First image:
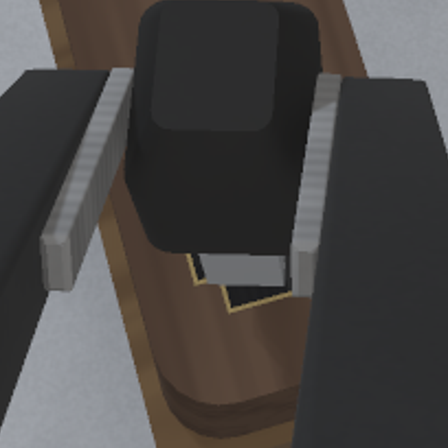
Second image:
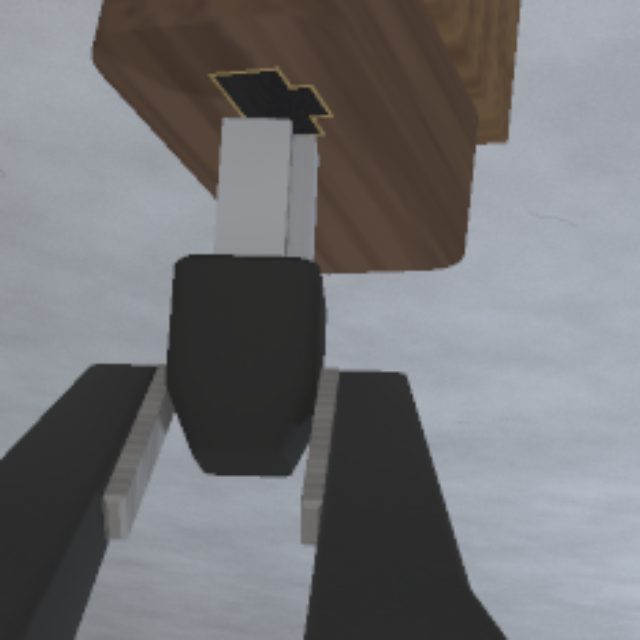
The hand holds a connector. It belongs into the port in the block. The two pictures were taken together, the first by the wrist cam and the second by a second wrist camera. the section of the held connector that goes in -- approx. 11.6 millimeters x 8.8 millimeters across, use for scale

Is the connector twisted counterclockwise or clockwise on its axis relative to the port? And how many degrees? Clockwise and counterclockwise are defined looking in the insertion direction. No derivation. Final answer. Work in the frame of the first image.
Clockwise, 19°

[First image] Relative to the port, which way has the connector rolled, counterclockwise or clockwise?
Clockwise

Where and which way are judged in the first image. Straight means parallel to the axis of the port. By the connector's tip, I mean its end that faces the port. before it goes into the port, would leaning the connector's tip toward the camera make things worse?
yes

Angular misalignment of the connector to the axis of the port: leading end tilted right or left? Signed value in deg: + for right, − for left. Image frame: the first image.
5

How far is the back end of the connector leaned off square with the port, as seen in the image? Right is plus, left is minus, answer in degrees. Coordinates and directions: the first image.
-5°

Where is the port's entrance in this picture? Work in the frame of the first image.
(250, 237)

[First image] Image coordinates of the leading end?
(250, 224)

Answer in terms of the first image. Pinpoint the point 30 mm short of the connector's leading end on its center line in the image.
(219, 81)

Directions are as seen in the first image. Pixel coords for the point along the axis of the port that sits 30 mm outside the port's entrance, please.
(253, 129)

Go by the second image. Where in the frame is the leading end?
(262, 143)

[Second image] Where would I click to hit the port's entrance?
(268, 105)

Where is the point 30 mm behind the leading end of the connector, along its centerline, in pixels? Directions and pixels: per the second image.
(245, 434)

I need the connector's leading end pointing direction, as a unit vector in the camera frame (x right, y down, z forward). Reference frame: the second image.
[0.02, -0.96, 0.28]

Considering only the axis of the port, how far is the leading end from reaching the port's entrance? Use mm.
4 mm

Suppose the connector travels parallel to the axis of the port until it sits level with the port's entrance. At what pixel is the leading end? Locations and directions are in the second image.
(268, 105)

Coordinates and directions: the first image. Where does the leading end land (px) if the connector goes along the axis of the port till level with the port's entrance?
(250, 237)
